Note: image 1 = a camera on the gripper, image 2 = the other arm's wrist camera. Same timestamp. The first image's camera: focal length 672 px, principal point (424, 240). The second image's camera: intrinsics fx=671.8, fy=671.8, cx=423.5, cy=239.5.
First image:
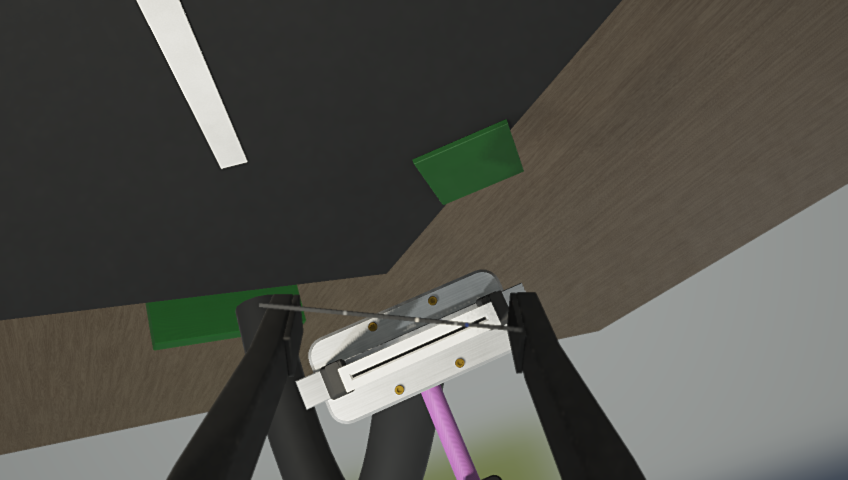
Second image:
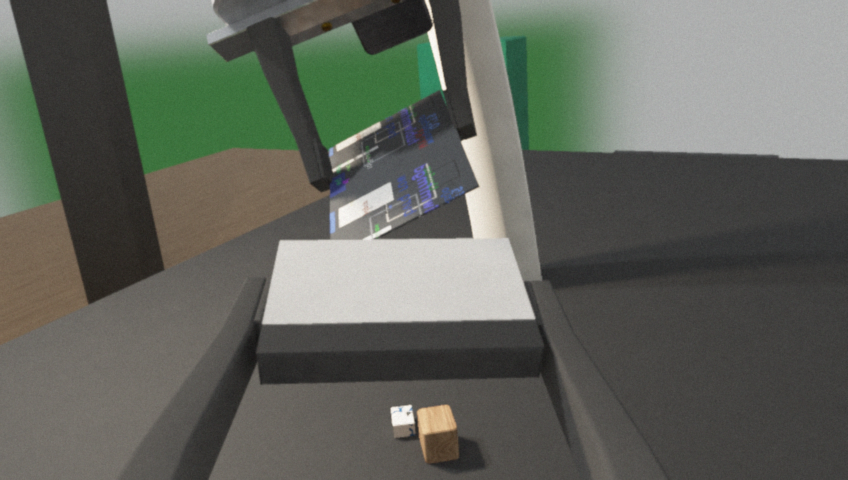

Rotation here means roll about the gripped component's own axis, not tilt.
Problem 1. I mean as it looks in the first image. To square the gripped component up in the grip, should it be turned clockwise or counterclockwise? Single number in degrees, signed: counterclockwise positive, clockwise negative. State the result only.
6.0
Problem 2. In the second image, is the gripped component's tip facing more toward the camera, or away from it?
toward
